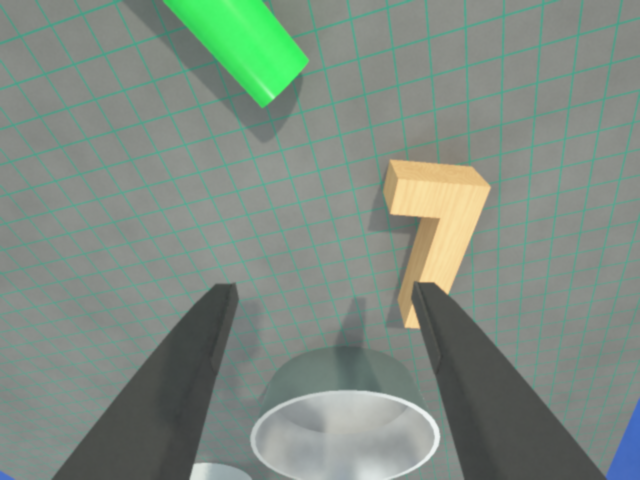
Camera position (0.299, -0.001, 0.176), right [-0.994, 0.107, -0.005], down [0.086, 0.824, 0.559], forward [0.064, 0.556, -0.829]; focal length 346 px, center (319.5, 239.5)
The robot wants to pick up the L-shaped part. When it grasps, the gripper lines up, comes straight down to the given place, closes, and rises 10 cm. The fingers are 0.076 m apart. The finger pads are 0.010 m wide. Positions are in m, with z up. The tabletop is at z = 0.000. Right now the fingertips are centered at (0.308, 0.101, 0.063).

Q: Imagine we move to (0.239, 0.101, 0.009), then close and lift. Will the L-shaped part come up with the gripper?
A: Yes

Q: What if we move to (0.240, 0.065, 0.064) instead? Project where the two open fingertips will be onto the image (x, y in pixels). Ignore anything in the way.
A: (395, 206) and (605, 204)

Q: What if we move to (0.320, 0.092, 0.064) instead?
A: (204, 279) and (384, 278)

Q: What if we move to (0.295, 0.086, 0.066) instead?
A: (258, 266) and (447, 264)

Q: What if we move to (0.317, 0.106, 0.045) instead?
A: (230, 275) and (386, 274)

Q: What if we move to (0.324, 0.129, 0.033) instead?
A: (232, 294) and (368, 293)

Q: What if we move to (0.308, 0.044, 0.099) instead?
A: (157, 224) and (451, 221)

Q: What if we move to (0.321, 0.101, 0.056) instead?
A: (213, 283) and (380, 281)
